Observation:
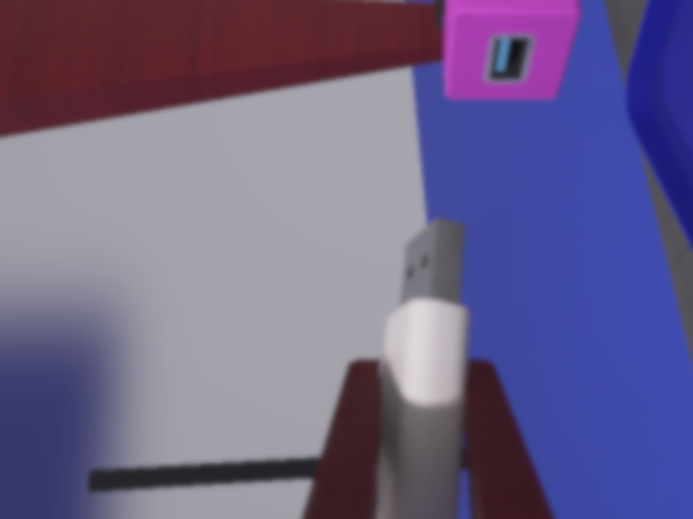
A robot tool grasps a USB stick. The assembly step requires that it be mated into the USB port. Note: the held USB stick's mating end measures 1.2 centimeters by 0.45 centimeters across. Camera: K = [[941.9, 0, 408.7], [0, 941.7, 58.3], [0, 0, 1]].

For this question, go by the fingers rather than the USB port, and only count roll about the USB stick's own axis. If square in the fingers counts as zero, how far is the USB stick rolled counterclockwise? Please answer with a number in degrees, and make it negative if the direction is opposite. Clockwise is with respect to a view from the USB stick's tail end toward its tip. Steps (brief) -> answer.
Across its tip, its midline runs from (420,229) to (448,236)
Square in the fingers, that would run from (419,231) to (450,234)
So it's rolled about 22° clockwise
So: -22

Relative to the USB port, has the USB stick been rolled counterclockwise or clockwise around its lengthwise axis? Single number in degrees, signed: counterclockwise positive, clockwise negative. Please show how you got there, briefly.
Across its tip, its midline runs from (420,229) to (448,236)
Matched to the USB port, that would run from (419,231) to (450,234)
So it's rolled about 22° clockwise
So: -22

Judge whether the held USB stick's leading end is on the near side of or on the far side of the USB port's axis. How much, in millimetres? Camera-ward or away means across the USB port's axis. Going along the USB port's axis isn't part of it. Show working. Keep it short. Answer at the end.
Tip at (434,233), USB port at (508,59)
Gap along the axis ≈ 26.2 mm
Pushed straight in, it lands at (432,79)
Its miss has a component of 17.4 px to the far side
Scale that way ≈ 3.23 px/mm
Offset = 17.4 / 3.23 = 5.4 mm
So: 5.4 mm to the far side

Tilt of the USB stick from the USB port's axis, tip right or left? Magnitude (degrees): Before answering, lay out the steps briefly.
Tip at (434,233)
30 mm back along its center line: (417,449)
If it were straight, that would be at (438,451)
The difference has a component of 21.0 px left
At about 7.68 px/mm, that's 21.0 / 7.68 = 2.7 mm
Its tail end leans asin(2.7 / 30) = 5° that way, so its tip points right
So: 5° right

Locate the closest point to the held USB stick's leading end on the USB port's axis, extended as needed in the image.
(519,216)
